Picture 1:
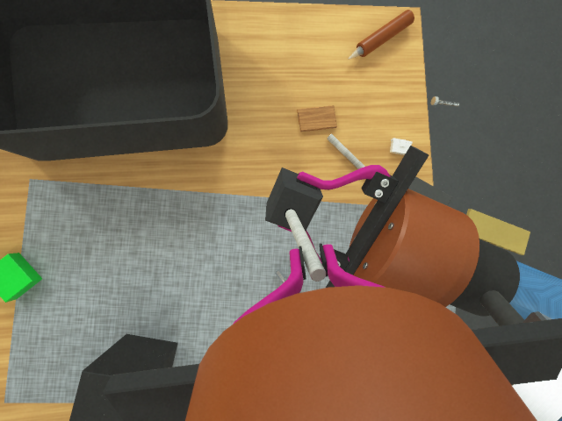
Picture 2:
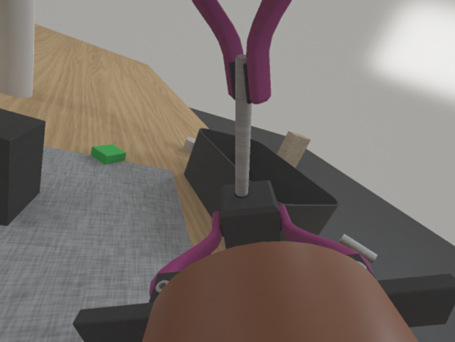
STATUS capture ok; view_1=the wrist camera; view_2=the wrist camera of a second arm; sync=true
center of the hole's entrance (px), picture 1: (290, 213)
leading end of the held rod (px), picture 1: (290, 214)
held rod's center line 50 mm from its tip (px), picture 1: (307, 252)
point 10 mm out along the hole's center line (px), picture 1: (291, 220)
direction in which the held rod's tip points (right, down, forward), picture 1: [-0.17, -0.39, 0.91]
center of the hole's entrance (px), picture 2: (241, 193)
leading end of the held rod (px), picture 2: (241, 192)
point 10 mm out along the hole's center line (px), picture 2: (240, 178)
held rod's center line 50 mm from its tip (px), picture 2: (243, 107)
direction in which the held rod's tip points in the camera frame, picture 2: [0.01, 0.80, 0.60]
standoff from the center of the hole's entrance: 0.6 mm
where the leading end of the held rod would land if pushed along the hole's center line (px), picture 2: (241, 193)
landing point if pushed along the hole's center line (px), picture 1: (290, 213)
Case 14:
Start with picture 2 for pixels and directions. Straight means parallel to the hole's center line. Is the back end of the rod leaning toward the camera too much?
Yes
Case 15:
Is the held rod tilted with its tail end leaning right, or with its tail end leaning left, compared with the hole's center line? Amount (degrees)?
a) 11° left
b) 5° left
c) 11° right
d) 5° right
d
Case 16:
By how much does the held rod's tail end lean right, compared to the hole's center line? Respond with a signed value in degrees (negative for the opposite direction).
5
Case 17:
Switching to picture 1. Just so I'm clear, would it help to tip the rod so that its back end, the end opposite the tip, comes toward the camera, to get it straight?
No
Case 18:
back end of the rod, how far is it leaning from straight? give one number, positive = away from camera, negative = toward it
-2°
